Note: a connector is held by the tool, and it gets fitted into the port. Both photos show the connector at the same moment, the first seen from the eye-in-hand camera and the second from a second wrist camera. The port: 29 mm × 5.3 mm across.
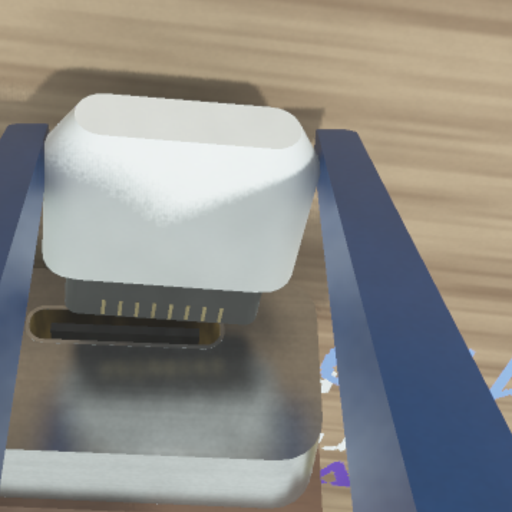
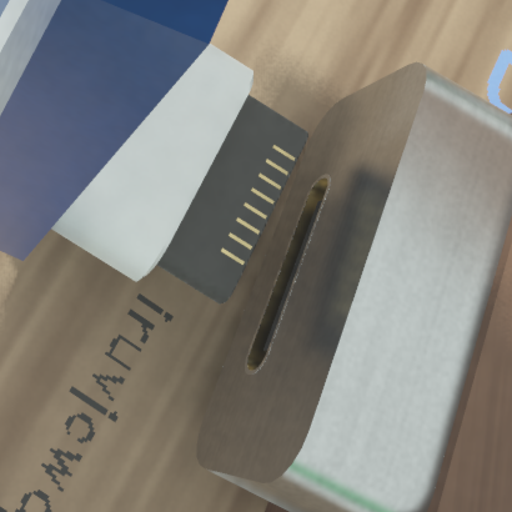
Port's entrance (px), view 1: (124, 326)
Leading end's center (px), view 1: (160, 306)
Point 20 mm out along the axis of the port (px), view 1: (121, 249)
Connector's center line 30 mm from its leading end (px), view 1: (181, 169)
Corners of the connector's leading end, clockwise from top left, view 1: (67, 287), (254, 300), (255, 326), (64, 313)
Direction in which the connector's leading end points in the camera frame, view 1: [-0.10, 0.71, 0.70]
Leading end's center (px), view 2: (265, 215)
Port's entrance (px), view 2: (288, 270)
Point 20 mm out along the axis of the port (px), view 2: (162, 202)
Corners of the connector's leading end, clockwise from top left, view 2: (298, 138), (312, 129), (229, 301), (216, 305)
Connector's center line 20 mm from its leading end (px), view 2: (144, 138)
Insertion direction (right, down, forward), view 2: [0.87, 0.48, 0.11]
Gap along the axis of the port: 5.9 mm
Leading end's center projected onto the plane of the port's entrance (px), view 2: (301, 235)
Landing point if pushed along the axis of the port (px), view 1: (160, 328)
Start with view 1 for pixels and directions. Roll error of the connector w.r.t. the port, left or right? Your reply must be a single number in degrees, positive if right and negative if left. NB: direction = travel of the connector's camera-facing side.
1
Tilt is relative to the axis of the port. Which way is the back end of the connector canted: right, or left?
It's canted right.
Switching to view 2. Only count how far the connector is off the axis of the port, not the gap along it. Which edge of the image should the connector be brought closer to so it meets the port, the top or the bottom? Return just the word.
bottom
